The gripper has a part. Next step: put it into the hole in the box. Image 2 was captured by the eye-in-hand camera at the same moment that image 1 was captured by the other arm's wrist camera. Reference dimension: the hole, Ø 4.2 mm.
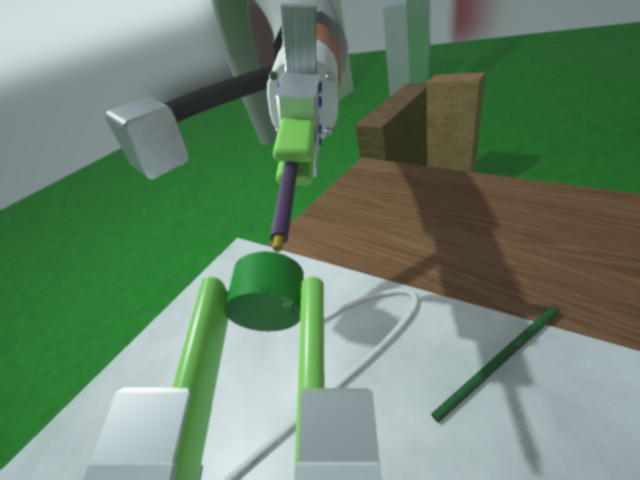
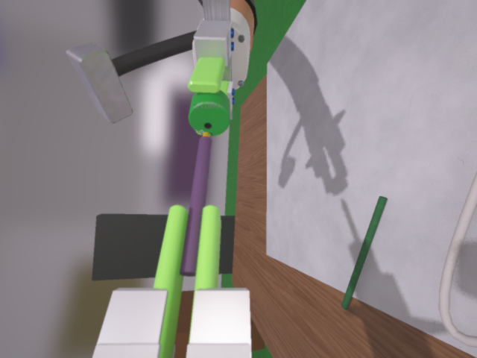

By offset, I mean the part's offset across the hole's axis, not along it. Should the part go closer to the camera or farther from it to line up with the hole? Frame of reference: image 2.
Farther
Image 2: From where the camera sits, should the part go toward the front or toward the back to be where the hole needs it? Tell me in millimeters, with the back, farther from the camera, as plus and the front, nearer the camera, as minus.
+1.6 mm
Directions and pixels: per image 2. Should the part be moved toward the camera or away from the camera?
away from the camera
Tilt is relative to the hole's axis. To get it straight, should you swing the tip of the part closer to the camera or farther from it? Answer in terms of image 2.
farther
